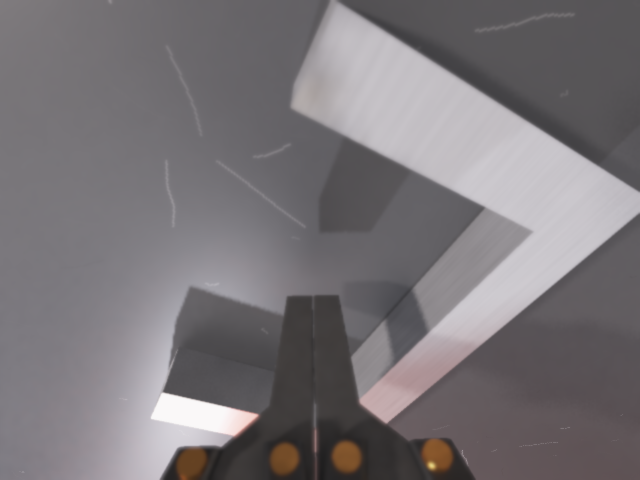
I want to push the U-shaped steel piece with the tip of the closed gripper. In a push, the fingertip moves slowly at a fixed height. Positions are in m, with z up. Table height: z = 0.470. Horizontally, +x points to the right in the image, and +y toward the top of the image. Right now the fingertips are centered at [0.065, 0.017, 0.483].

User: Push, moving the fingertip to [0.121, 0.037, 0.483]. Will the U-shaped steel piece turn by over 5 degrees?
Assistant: Yes

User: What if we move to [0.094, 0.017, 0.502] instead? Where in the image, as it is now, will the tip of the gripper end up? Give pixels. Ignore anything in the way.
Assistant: [439, 368]

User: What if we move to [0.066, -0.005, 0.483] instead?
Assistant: [317, 359]
